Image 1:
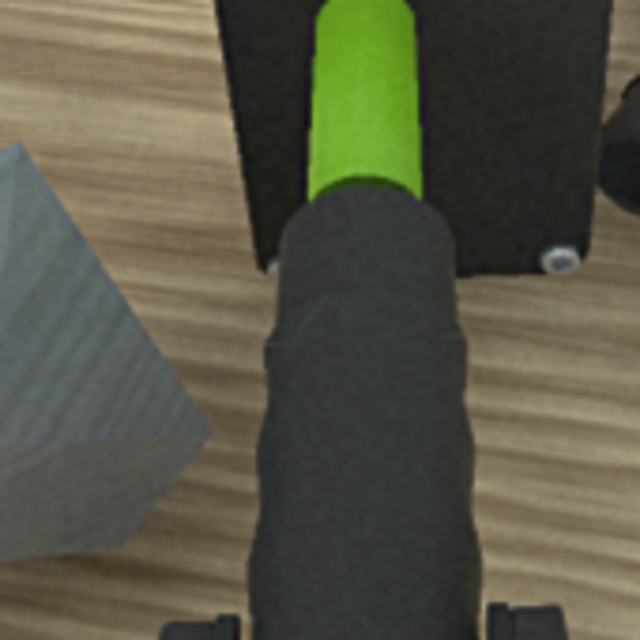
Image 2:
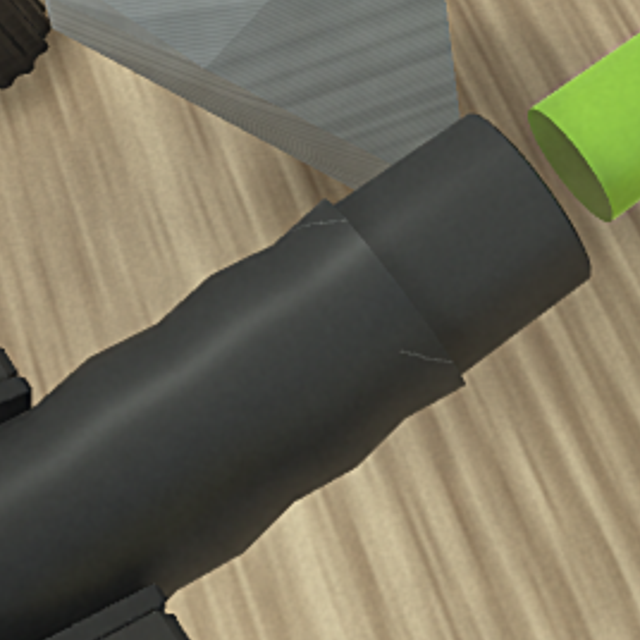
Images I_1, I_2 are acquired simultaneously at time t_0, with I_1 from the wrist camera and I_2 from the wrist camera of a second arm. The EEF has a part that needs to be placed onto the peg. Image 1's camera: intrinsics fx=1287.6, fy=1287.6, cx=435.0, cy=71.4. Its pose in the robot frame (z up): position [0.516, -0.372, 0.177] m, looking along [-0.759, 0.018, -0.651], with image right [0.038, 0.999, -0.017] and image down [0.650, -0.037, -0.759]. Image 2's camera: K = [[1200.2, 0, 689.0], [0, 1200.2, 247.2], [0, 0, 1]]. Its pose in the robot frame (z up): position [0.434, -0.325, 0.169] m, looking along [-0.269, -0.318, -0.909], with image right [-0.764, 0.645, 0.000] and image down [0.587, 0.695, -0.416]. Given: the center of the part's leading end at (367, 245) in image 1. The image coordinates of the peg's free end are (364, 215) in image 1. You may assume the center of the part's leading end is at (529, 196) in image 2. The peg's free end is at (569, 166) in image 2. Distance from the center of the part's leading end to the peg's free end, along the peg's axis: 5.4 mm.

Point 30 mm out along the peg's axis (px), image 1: (363, 422)
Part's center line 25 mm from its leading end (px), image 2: (322, 345)
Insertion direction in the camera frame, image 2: [0.76, -0.59, 0.27]
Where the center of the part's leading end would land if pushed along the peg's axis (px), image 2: (571, 166)
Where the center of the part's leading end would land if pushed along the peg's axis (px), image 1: (367, 212)

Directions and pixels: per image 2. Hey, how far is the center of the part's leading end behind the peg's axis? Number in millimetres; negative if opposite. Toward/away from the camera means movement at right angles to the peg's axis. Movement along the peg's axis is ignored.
-1

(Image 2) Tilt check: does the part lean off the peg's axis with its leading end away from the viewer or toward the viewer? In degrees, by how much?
0°

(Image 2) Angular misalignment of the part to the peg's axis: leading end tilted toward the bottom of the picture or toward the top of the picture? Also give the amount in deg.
0°

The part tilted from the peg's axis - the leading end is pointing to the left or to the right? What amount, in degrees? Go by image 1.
0°
